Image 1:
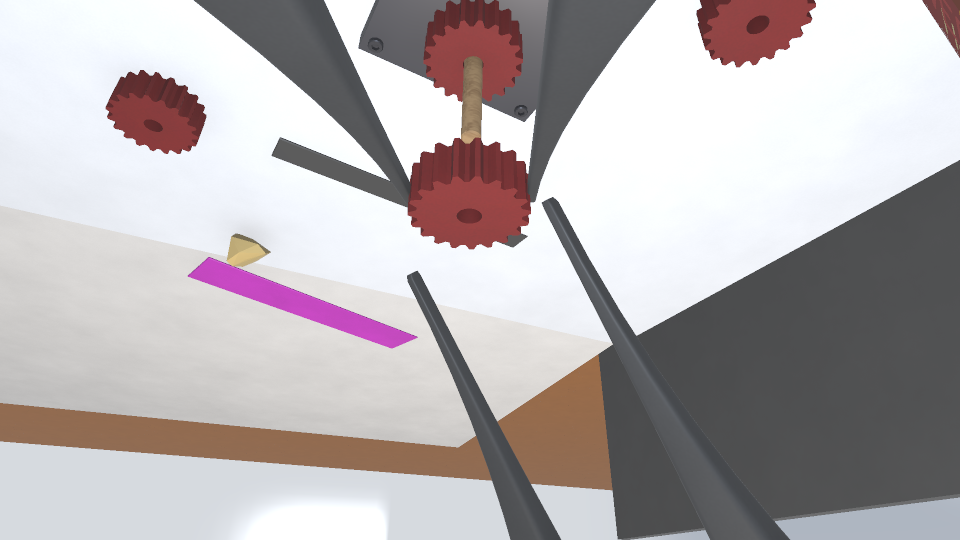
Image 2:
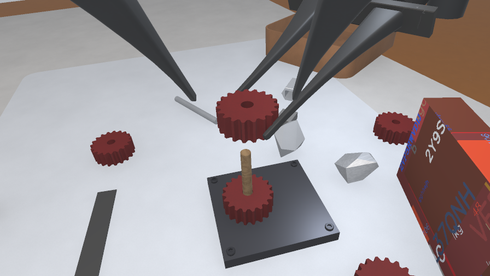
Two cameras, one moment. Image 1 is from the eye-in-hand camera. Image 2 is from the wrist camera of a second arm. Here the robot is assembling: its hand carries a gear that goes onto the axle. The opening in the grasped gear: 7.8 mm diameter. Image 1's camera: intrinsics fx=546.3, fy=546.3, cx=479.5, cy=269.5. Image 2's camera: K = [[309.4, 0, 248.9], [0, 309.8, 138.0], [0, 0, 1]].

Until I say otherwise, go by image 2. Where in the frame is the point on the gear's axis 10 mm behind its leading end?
[247, 110]
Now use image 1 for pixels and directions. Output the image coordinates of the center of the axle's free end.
[471, 139]
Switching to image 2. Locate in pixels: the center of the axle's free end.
[245, 151]
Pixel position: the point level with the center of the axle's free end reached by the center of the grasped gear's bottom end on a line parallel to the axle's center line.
[249, 149]
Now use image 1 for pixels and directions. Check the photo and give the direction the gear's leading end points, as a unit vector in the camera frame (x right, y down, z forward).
[0.00, -0.86, 0.51]
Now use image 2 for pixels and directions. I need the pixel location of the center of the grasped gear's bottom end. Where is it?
[247, 124]
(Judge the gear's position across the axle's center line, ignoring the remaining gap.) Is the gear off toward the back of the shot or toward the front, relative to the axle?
Toward the back
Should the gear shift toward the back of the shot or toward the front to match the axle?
Toward the front
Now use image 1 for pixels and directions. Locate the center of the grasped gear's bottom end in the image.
[469, 179]
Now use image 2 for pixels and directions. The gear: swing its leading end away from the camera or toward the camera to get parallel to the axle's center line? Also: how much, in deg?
1° toward
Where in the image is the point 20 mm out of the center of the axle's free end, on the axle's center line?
[244, 127]
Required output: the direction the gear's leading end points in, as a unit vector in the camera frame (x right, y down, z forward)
[0.03, 0.79, 0.61]
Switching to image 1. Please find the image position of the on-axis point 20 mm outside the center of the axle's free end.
[469, 184]
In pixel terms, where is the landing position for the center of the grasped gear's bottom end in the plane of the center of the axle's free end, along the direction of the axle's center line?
[471, 132]
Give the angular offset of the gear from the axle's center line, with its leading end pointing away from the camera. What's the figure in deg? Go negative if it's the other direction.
0
